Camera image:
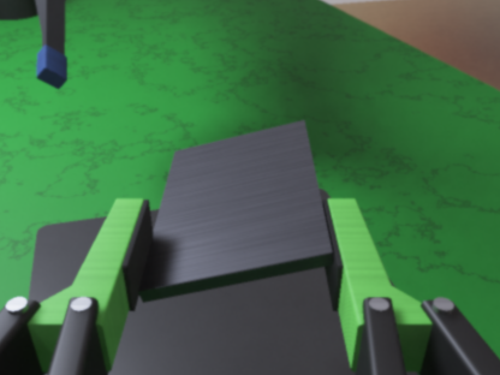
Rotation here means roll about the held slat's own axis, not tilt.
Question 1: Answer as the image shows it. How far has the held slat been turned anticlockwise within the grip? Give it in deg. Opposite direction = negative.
15

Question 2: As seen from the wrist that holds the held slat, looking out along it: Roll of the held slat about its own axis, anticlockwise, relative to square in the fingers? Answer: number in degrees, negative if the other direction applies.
15

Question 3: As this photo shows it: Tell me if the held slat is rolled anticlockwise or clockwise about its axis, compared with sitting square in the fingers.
Anticlockwise

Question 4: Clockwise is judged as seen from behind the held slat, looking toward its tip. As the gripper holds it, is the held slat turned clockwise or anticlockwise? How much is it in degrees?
15 degrees anticlockwise
